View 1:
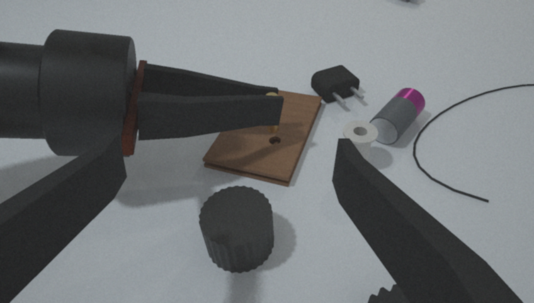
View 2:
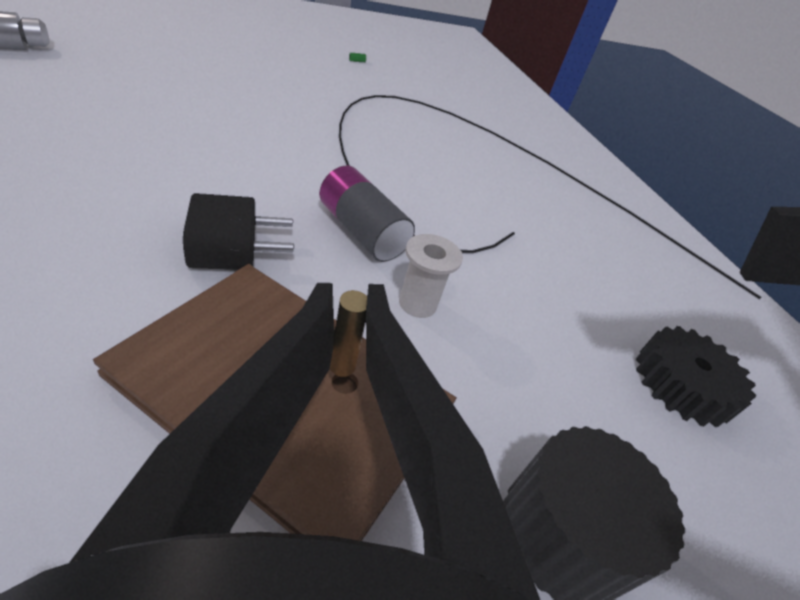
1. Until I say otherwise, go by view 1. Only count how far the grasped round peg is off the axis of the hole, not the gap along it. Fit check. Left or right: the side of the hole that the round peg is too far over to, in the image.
Left
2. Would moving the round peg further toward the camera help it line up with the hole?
Yes
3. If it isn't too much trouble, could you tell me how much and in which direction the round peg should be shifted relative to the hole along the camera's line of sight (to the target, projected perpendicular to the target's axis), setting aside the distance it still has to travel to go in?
1.9 mm toward the camera
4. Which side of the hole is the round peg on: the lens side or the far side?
the far side
